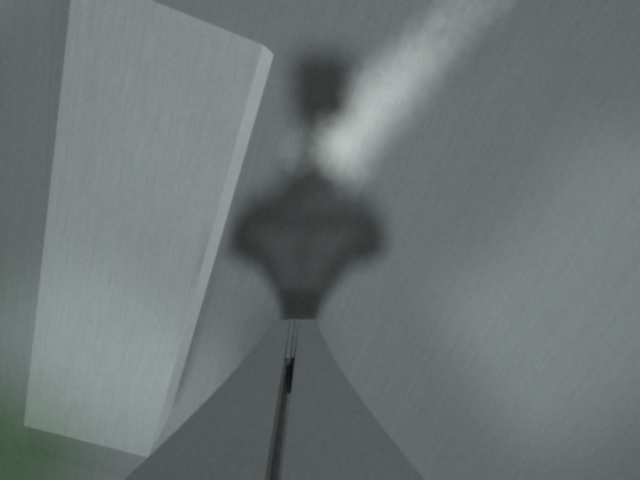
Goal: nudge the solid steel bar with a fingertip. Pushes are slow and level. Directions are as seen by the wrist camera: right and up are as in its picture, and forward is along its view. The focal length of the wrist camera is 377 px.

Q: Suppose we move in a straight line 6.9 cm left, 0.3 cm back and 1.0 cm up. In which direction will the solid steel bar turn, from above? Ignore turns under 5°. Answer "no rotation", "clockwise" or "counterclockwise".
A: clockwise

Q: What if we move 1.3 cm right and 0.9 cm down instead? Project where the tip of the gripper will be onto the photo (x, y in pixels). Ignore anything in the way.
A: (332, 363)
